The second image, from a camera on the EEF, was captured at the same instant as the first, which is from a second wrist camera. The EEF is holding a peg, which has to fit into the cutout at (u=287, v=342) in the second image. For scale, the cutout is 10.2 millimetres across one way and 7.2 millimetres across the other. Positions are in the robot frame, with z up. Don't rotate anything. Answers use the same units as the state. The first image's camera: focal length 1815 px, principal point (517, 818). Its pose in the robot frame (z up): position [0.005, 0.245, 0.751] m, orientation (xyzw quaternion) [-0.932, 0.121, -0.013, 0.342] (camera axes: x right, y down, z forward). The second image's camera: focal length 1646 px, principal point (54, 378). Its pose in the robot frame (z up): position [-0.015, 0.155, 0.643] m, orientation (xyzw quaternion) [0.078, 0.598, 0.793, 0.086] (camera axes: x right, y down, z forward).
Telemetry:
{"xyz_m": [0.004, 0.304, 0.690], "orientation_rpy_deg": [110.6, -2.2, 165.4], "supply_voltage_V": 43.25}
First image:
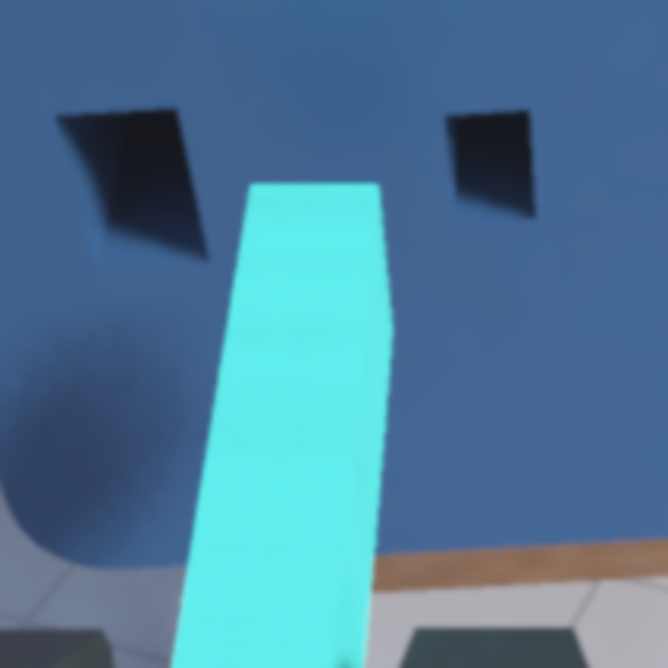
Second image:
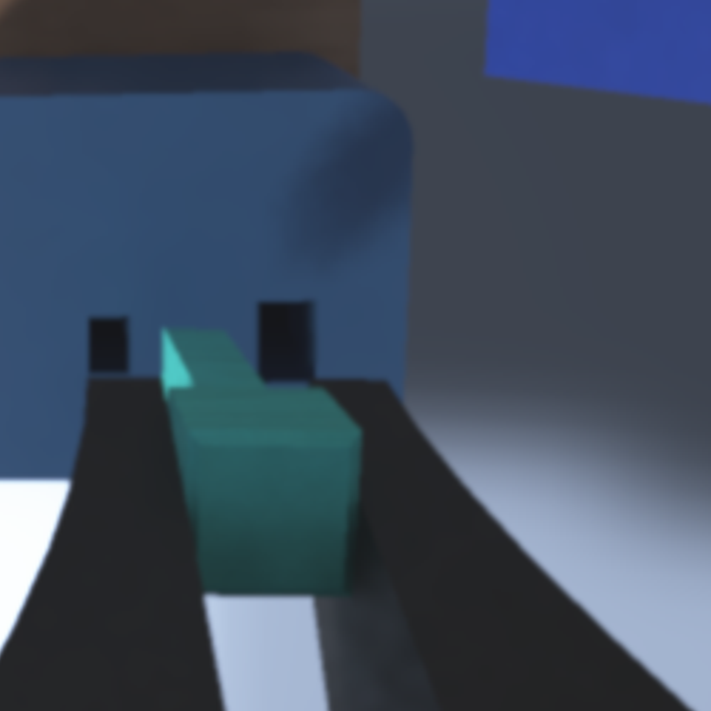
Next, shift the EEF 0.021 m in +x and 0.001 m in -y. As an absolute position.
[0.025, 0.303, 0.690]

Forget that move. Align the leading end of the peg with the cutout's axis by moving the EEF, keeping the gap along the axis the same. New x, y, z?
[-0.008, 0.307, 0.689]
